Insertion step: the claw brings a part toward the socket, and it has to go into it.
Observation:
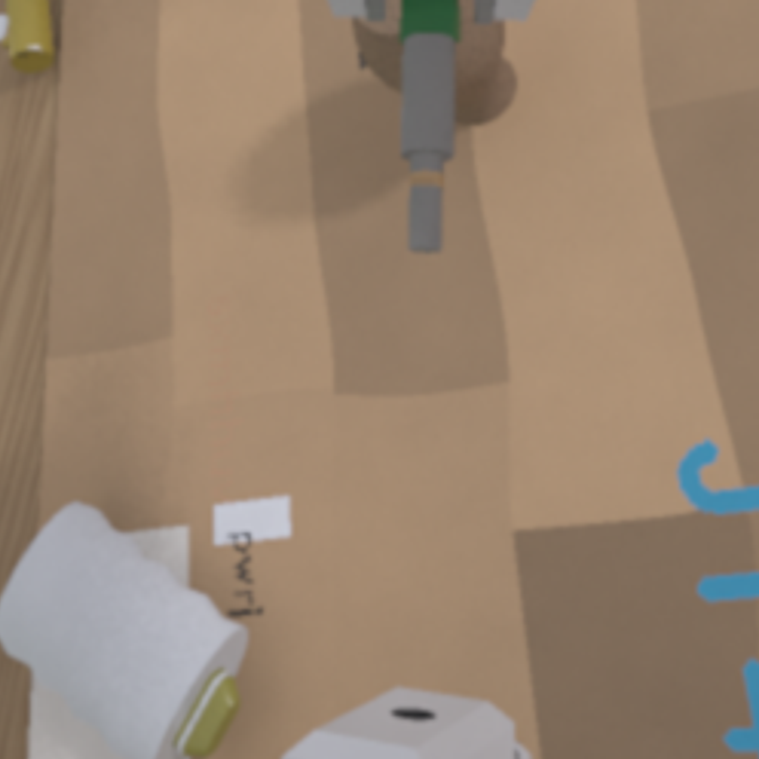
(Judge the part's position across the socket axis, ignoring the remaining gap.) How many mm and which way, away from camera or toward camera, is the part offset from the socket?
2.2 mm away from the camera.
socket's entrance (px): (413, 714)
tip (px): (424, 250)
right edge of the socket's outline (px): (434, 715)
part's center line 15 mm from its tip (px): (427, 124)
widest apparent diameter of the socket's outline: 42 px
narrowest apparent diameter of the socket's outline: 10 px
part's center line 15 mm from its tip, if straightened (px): (428, 121)
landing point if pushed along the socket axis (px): (413, 708)
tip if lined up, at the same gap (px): (425, 248)
